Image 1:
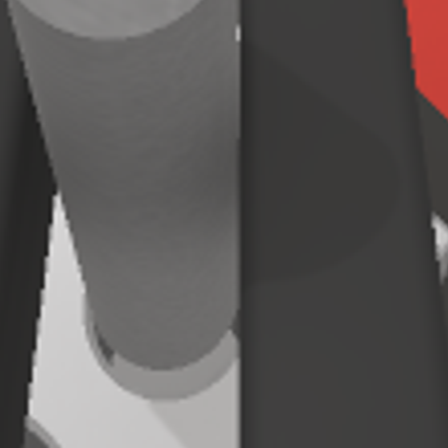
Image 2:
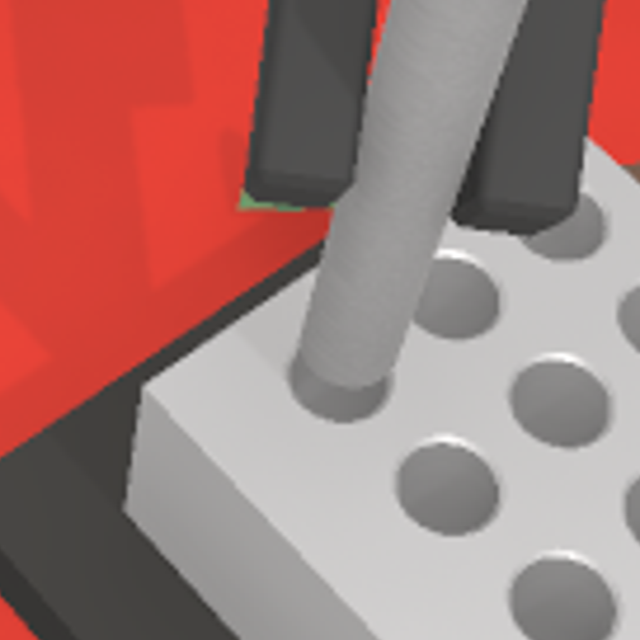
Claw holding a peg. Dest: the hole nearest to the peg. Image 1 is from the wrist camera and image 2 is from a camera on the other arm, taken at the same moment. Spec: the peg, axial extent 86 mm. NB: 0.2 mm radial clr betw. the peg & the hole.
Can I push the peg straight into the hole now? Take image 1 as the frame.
Yes. It's lined up and straight, so push it straight in.
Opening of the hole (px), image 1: x=167, y=303
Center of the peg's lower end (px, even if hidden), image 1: x=165, y=287
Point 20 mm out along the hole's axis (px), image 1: x=160, y=246
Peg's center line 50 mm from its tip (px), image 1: x=141, y=109
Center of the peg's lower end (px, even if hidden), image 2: x=347, y=351
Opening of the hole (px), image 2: x=339, y=374
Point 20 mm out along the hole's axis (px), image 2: x=363, y=300
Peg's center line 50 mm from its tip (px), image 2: x=415, y=135
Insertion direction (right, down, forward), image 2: [-0.03, 0.47, 0.88]
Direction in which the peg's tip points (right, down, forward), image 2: [-0.03, 0.47, 0.88]
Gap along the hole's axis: 6 mm
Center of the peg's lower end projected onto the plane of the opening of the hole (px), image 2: x=339, y=374
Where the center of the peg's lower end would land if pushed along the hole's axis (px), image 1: x=167, y=304
